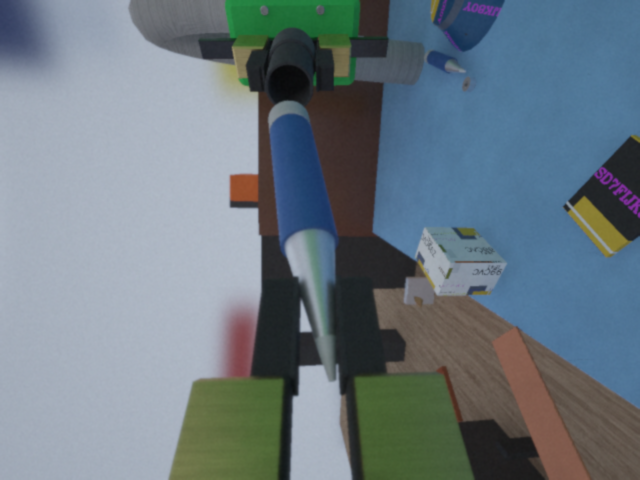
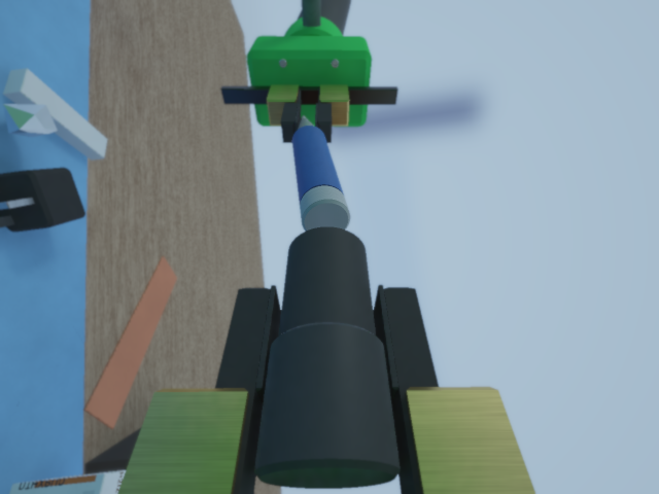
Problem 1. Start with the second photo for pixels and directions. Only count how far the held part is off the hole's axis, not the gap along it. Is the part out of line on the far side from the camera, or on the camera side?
On the far side from the camera, 6 mm.
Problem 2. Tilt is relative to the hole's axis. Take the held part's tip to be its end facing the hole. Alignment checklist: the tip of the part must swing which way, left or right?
left
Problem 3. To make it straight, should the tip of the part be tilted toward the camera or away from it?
The tip should be tilted 6° away from the camera.
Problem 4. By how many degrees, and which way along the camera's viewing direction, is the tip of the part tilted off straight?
6° toward the camera
